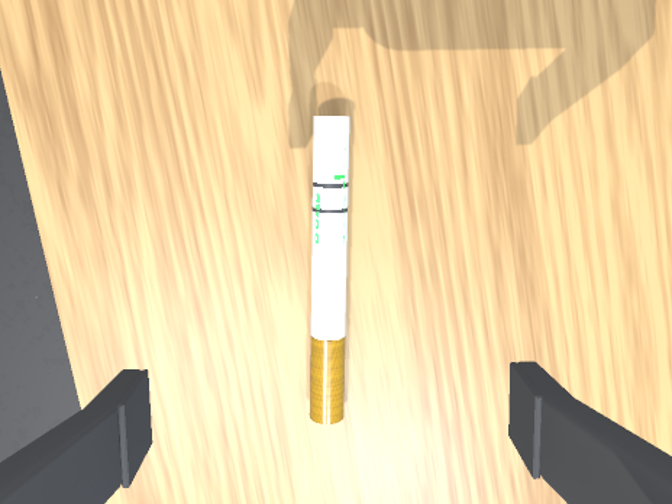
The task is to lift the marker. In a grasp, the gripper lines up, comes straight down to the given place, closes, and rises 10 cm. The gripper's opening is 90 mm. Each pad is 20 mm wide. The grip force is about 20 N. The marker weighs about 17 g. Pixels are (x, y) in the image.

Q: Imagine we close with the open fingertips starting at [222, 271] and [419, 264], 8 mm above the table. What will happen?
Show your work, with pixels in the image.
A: Way in: clear.
The fingers overlap it by 8 mm from their tips.
Width at the pads: 16 mm
Once gripped, the pads press on it head-on.
Weight: about 17 g
Center of mass: [329, 271], 2 mm horizontally from the middle of where it's gripped
The pads can hold that.
Answer: It's held firmly, and lifts cleanly.
